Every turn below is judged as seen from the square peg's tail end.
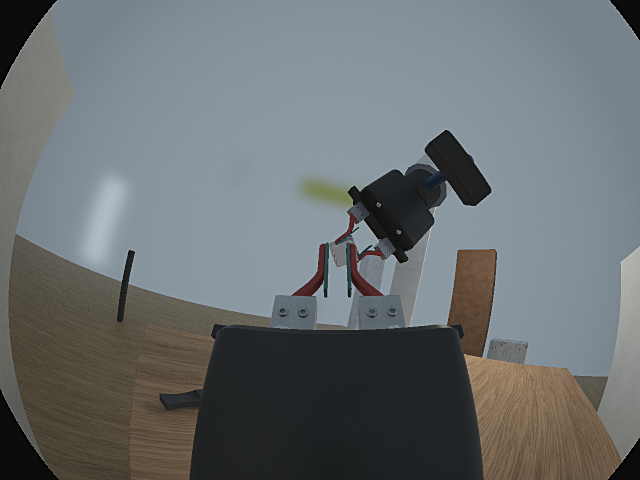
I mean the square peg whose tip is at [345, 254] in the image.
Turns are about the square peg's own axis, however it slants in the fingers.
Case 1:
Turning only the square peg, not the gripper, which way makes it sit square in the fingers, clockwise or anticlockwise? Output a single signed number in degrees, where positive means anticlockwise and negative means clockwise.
-16
